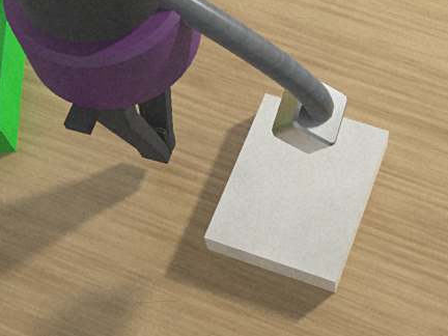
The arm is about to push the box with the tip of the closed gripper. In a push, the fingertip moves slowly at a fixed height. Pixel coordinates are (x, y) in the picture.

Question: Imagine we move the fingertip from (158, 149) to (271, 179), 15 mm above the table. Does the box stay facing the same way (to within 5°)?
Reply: Yes.
